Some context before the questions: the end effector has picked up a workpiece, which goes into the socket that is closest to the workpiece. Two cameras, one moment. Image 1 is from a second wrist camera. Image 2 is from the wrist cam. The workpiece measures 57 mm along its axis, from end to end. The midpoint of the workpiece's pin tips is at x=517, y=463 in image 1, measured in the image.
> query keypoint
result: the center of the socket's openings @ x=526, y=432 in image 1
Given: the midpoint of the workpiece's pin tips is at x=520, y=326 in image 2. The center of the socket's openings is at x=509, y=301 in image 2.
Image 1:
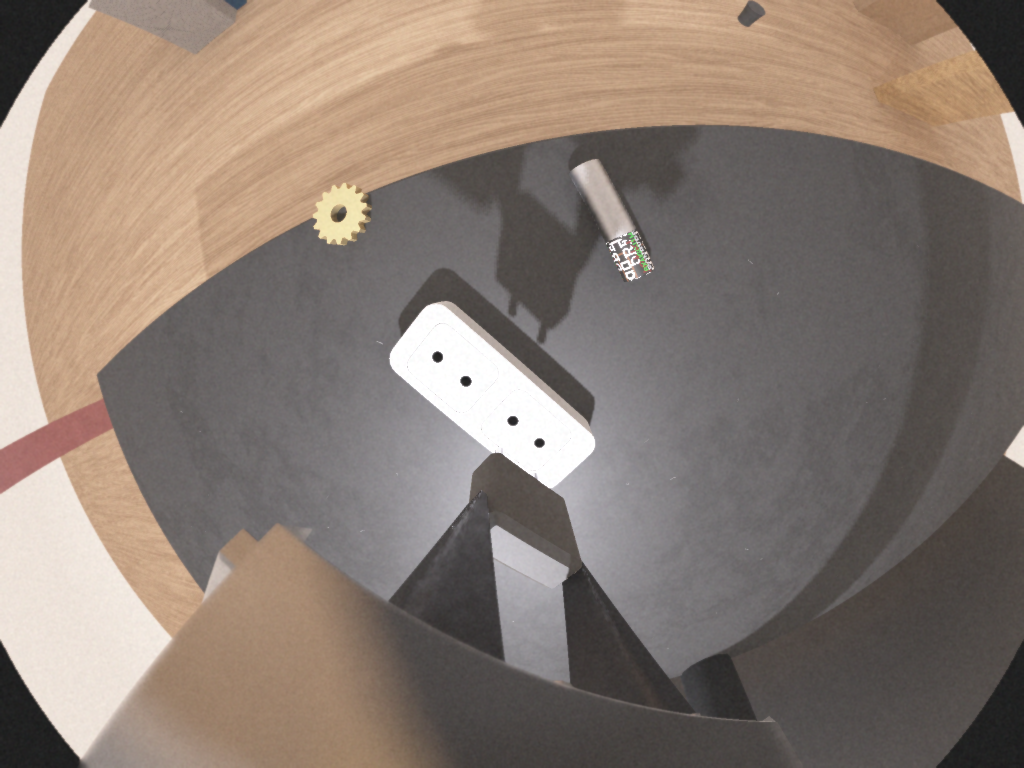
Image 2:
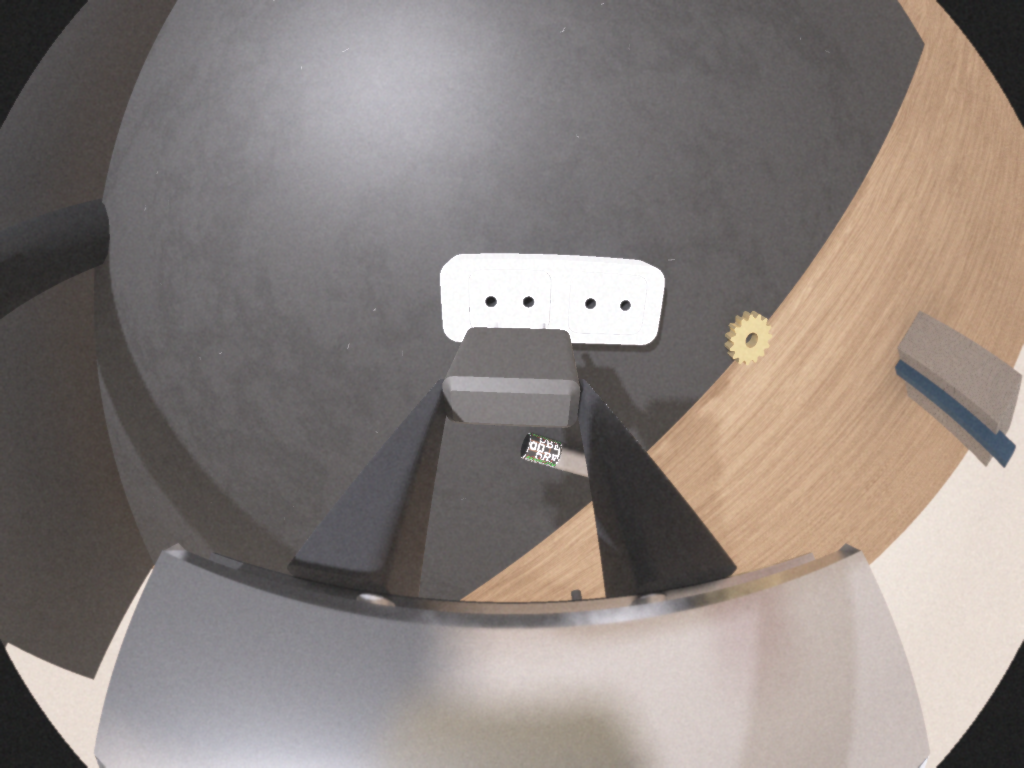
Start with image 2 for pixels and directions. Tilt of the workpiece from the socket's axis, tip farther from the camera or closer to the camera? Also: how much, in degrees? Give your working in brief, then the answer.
Tip at x=520, y=326
50 mm back along its center line: x=511, y=393
If it were straight, that would be at x=524, y=387
The difference has a component of 6.7 px farther from the camera
At about 3.14 px/mm, that's 6.7 / 3.14 = 2.1 mm
Its tail end leans asin(2.1 / 50) = 2° that way, so its tip points closer to the camera
Answer: 2 deg closer

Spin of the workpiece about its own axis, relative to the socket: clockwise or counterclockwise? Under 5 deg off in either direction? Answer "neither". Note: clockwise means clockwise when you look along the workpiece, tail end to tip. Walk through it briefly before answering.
Across its tip, its midline runs from x=491, y=326 to x=549, y=327
Matched to the socket, that would run from x=491, y=326 to x=549, y=328
So it's rolled about 0°
Answer: neither

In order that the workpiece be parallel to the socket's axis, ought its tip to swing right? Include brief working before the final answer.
Tip at x=520, y=326
50 mm back along its center line: x=511, y=393
If it were straight, that would be at x=524, y=387
The difference has a component of 12.6 px left
At about 3.61 px/mm, that's 12.6 / 3.61 = 3.5 mm
Its tail end leans asin(3.5 / 50) = 4° that way, so its tip points right
Answer: no

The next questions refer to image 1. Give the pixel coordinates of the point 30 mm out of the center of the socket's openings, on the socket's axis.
x=525, y=459

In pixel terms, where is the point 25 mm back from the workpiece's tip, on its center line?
x=520, y=497

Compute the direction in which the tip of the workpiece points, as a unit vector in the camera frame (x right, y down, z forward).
[-0.03, -0.29, 0.96]

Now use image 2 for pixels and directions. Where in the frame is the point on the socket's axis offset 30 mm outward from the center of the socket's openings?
x=509, y=320

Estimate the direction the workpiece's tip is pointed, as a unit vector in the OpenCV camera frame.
[0.07, -0.51, 0.85]

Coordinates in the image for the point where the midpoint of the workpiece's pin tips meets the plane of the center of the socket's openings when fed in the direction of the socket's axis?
x=518, y=301

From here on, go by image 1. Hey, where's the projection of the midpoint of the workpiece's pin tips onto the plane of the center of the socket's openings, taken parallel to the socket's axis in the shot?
x=519, y=427

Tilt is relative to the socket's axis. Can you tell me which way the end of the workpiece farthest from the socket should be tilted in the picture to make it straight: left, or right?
Left

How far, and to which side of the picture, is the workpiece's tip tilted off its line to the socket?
5° to the left
